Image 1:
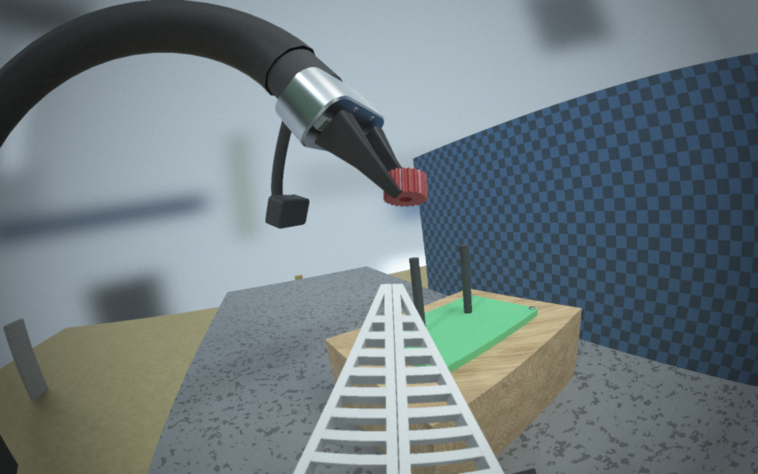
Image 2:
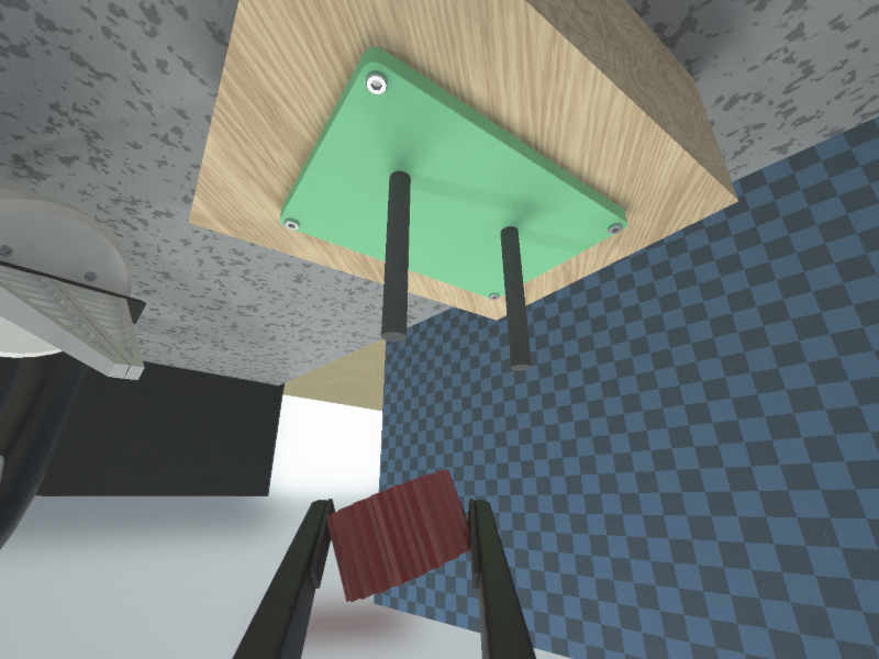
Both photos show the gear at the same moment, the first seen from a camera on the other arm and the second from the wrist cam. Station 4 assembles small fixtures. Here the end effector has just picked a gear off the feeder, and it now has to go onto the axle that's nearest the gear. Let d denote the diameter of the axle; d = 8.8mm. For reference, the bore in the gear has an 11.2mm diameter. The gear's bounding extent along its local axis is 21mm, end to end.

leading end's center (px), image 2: [389, 493]
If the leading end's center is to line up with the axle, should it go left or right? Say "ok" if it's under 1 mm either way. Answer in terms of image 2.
ok
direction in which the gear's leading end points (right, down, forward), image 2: [-0.35, -0.86, 0.38]
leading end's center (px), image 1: [405, 199]
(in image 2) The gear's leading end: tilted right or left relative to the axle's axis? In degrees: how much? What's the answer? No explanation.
left, 20°
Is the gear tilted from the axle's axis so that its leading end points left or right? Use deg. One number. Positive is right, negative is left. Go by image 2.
-20
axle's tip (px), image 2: [393, 336]
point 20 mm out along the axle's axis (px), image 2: [391, 394]
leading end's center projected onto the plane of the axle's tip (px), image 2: [395, 335]
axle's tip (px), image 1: [413, 258]
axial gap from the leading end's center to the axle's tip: 49.9 mm
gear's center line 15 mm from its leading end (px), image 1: [405, 183]
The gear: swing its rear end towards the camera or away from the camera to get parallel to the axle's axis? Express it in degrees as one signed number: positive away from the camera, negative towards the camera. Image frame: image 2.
+3
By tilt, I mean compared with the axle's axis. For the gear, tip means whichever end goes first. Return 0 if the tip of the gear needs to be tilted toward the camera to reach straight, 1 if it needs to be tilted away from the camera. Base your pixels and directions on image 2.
0
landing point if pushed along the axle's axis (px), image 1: [412, 258]
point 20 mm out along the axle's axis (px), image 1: [411, 234]
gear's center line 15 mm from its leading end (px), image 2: [406, 547]
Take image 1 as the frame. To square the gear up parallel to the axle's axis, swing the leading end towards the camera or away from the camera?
away
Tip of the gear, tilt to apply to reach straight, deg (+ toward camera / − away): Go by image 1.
-20°
